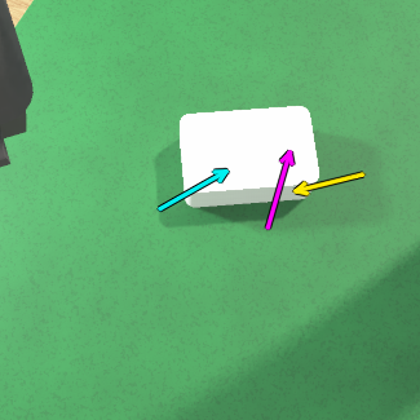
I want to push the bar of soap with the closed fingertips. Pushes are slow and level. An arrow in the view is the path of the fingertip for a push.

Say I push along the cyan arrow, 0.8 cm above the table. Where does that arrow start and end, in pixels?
From [159, 208] to [226, 171]

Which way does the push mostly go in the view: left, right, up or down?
right

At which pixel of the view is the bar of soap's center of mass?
[246, 157]

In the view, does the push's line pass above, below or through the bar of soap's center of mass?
Through it

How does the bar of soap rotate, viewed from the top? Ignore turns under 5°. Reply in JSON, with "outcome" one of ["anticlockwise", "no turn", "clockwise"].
{"outcome": "no turn"}
